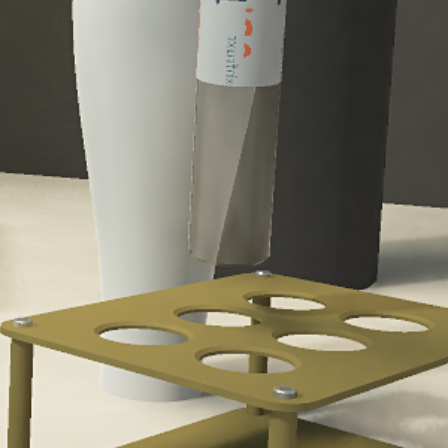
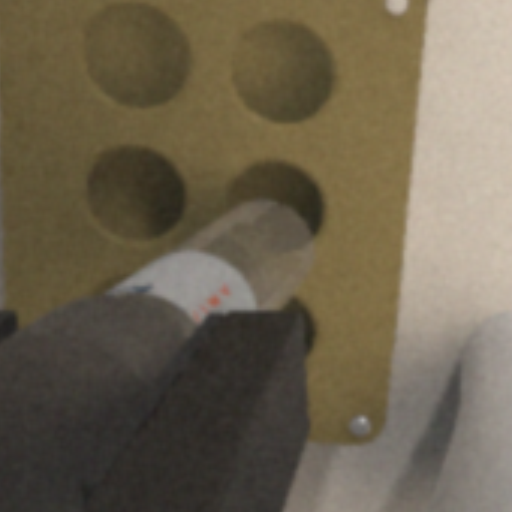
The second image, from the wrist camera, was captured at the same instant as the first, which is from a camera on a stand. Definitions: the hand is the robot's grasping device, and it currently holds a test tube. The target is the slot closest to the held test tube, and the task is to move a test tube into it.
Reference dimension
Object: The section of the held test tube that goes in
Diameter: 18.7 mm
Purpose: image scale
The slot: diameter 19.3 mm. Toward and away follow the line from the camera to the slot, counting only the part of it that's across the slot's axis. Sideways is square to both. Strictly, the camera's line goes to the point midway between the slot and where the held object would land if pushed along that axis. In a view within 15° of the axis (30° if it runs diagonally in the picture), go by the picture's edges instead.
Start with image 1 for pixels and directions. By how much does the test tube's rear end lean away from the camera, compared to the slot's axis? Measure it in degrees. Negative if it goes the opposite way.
-7.8

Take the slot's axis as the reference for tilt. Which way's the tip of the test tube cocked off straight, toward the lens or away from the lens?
Away

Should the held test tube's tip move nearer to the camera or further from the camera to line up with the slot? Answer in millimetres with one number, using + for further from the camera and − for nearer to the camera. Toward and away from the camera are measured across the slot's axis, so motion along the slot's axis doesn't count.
-3.0

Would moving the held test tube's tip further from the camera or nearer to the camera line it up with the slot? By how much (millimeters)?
3.0 mm nearer

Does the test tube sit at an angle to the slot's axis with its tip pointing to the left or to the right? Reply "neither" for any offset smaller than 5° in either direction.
neither
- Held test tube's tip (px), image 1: (228, 255)
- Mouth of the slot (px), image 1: (219, 315)
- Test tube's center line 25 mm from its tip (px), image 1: (234, 150)
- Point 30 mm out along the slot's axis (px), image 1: (226, 186)
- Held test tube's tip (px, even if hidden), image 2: (266, 248)
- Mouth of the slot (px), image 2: (274, 210)
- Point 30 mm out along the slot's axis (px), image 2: (245, 264)
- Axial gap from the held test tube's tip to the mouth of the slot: 13.5 mm
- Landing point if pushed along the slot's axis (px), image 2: (278, 225)
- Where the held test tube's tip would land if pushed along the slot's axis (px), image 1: (225, 312)
